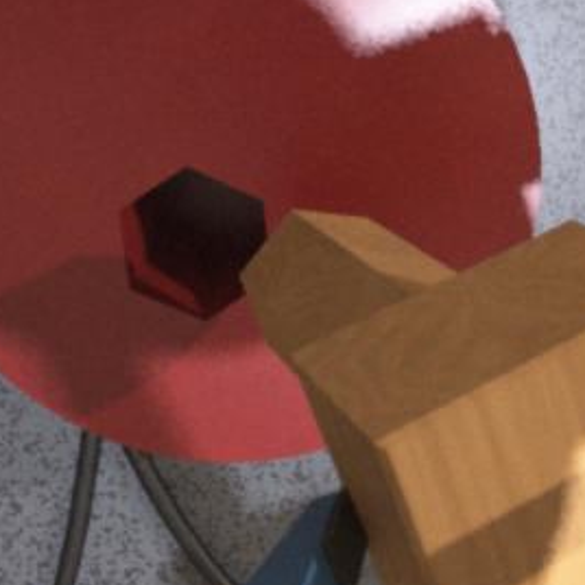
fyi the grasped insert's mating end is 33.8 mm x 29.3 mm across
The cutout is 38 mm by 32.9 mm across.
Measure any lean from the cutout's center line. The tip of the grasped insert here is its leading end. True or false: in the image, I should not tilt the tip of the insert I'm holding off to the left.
True
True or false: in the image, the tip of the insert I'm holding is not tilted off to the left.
False
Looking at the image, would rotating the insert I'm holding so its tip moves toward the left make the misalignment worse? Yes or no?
Yes
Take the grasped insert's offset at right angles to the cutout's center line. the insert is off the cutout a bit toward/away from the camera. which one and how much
toward, 9.2 mm
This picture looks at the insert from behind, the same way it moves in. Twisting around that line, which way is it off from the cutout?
Counterclockwise.
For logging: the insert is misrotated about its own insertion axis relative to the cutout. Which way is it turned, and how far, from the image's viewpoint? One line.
counterclockwise 15 degrees
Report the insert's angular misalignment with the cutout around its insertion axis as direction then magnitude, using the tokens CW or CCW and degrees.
CCW 15
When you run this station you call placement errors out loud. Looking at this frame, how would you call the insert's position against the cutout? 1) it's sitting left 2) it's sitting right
2
